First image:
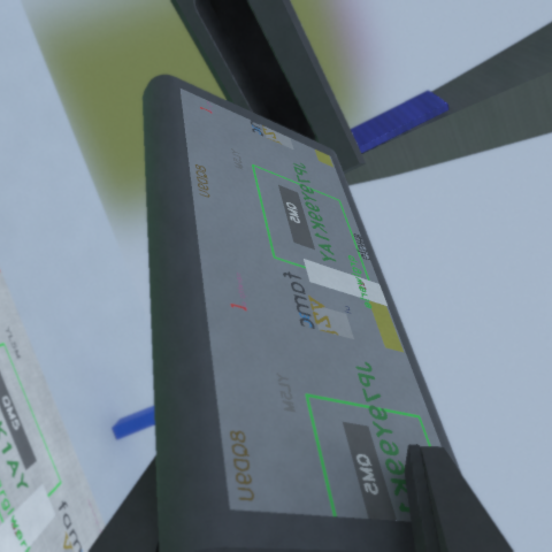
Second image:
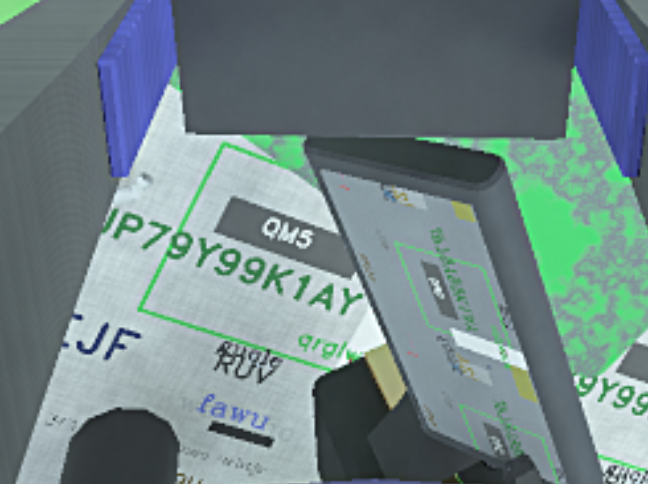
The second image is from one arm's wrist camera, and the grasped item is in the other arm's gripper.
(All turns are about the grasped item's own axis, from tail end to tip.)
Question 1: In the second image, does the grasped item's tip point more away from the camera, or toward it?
Toward

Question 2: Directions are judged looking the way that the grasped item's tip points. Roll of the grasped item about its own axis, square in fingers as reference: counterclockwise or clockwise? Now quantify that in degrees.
33 deg clockwise

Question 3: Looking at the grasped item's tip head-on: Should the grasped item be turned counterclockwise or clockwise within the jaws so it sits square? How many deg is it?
33 deg clockwise

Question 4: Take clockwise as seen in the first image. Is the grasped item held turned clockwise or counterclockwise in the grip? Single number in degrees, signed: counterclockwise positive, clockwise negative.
-33
